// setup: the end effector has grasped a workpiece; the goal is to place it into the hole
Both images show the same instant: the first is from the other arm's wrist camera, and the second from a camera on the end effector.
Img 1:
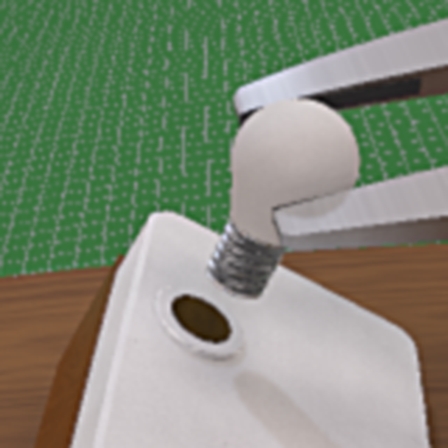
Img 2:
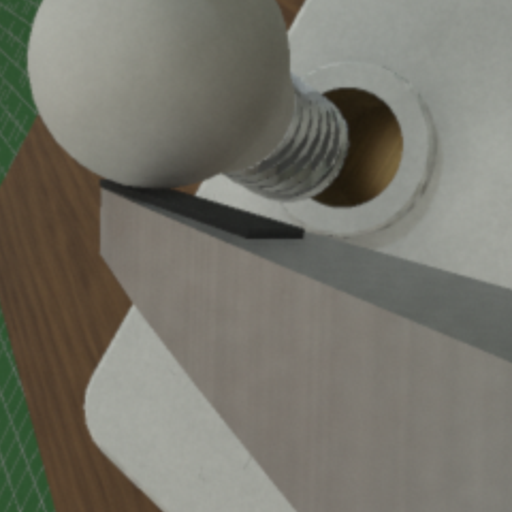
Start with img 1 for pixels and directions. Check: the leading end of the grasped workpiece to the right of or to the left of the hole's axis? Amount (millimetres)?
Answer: 1.3 mm right
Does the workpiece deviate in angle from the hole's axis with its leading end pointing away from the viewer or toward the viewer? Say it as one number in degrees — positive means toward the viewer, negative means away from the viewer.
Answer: 7
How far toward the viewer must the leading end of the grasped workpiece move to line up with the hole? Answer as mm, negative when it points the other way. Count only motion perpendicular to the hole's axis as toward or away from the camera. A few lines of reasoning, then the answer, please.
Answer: Img 1: leading end at (232, 282), hole at (201, 318)
Img 2: leading end at (294, 148), hole at (342, 147)
Let g be the gap along the axis, d the offset away from img 1's camera, and s the offset to the right in img 1
s ≈ 1.3 mm
In img 1 it looks 10.0 mm out along the axis: 0.84 g + 0.54 d = 10.0
In img 2 it looks 1.7 mm across the axis (down is positive): -0.88 d + 0.48 s = 1.7
Solving: g = 12.7 mm, d = -1.2 mm
Final answer: -1.2
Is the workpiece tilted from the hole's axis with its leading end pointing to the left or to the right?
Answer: Right
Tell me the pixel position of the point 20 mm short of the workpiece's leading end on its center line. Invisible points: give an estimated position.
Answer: (273, 203)
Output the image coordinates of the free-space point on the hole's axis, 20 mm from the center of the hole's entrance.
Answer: (246, 252)
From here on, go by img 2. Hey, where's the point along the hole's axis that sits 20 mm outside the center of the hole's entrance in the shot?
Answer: (265, 124)
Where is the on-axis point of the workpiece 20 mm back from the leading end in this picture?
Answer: (207, 92)
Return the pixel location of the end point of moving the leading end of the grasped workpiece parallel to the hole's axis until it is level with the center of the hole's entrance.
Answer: (342, 161)
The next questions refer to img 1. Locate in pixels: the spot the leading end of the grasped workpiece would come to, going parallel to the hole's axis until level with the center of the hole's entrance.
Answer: (204, 324)
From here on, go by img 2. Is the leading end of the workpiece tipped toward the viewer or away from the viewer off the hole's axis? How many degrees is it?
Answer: 3 degrees toward
